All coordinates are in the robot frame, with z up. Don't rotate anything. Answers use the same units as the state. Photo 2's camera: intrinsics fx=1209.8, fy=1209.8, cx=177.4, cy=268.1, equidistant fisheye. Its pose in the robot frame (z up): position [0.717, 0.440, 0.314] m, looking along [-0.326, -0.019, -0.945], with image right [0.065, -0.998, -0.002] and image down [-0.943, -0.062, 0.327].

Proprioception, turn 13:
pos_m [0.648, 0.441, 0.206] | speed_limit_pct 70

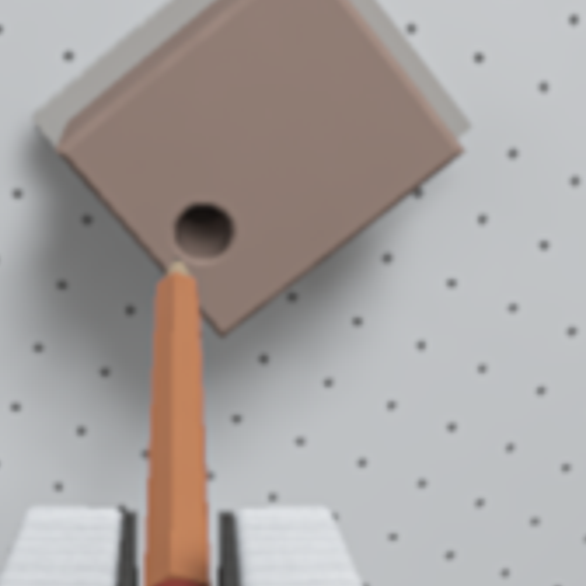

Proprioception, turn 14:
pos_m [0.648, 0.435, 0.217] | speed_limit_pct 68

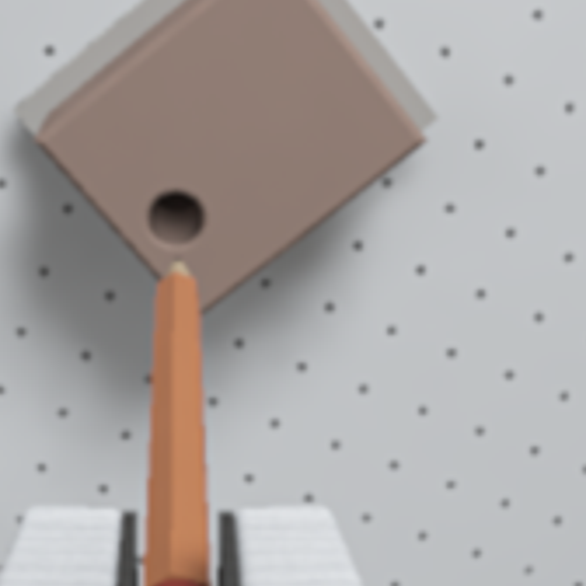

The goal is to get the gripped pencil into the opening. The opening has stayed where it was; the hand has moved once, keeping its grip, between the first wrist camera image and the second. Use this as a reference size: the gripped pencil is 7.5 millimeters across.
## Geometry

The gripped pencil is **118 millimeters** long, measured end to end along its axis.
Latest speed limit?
68%
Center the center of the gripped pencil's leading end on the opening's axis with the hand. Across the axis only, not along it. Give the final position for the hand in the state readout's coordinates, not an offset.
[0.647, 0.435, 0.217]
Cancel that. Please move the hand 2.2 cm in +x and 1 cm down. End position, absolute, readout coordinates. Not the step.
[0.670, 0.435, 0.207]
